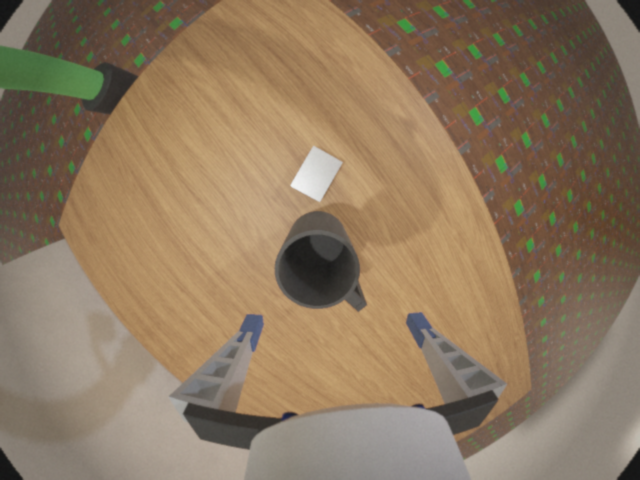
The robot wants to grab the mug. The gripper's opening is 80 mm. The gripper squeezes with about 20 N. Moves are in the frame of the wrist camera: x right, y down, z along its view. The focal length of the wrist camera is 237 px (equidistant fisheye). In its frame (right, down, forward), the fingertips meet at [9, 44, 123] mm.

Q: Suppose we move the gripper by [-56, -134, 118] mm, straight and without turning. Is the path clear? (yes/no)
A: yes

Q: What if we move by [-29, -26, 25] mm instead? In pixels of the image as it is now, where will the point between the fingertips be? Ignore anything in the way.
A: [288, 268]

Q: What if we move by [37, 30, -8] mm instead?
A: [400, 370]

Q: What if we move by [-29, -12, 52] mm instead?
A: [293, 283]

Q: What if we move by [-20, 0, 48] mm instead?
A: [304, 299]
